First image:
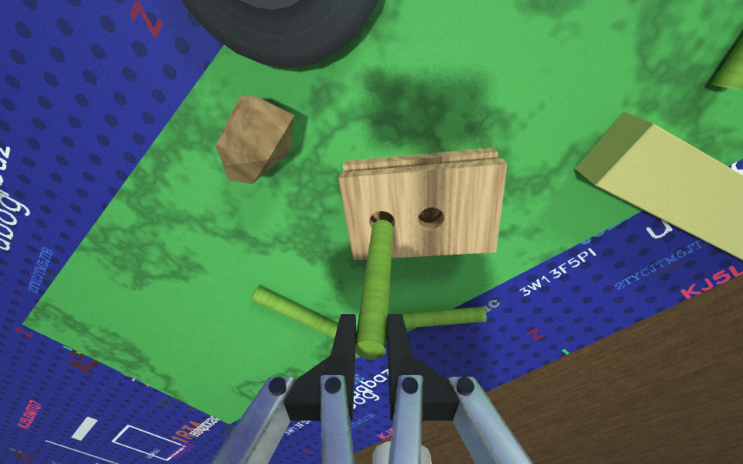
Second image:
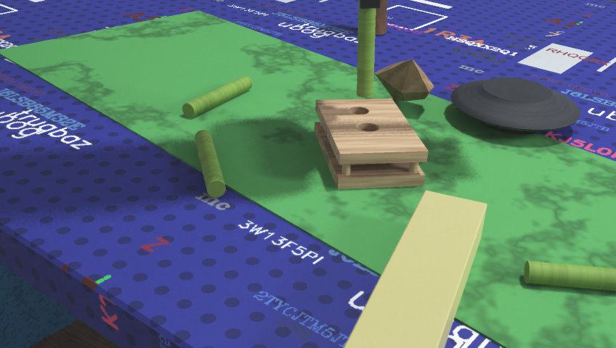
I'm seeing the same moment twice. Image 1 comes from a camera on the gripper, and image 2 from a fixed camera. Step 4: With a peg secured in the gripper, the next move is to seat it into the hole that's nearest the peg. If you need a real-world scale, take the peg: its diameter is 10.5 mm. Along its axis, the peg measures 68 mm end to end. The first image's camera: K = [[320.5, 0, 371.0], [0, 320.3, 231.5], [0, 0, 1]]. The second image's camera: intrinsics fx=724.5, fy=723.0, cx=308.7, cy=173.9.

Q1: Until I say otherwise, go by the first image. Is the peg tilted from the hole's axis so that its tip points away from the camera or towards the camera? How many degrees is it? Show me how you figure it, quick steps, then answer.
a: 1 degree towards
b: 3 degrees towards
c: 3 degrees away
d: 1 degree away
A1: Tip at (382, 228)
50 mm back along its center line: (374, 307)
If it were straight, that would be at (379, 303)
The difference has a component of 5.1 px away from the camera
At about 1.9 px/mm, that's 5.1 / 1.9 = 2.7 mm
Its back end leans asin(2.7 / 50) = 3° that way, so its tip points towards the camera
Final answer: b

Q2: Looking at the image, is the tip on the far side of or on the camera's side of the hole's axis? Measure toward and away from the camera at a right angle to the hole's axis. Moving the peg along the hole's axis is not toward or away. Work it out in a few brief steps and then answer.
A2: The first image: tip at (382, 228), hole at (381, 222)
The second image: tip at (364, 94), hole at (358, 110)
Let g be the gap along the axis, d the offset away from the first image's camera, and s the offset to the right in the first image
s ≈ 0.5 mm
In the first image it looks 3.1 mm out along the axis: 0.53 g + 0.85 d = 3.1
In the second image it looks 10.1 mm out along the axis: 0.92 g - 0.05 d - 0.38 s = 10.1
Solving: g = 11.0 mm, d = -3.2 mm
Final answer: camera's side

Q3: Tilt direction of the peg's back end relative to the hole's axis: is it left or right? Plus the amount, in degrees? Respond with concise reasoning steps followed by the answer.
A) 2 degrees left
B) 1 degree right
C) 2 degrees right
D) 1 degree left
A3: Tip at (382, 228)
50 mm back along its center line: (374, 307)
If it were straight, that would be at (379, 303)
The difference has a component of 4.9 px left
At about 2.71 px/mm, that's 4.9 / 2.71 = 1.8 mm
Its back end leans asin(1.8 / 50) = 2° that way, so its tip points right
Final answer: A
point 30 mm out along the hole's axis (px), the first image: (380, 257)
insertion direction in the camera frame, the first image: [0.05, -0.56, 0.83]
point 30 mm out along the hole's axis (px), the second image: (362, 65)
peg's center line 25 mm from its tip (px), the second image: (365, 56)
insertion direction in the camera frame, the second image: [-0.05, 0.88, 0.47]
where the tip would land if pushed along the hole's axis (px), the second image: (363, 110)
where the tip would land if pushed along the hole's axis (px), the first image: (383, 217)
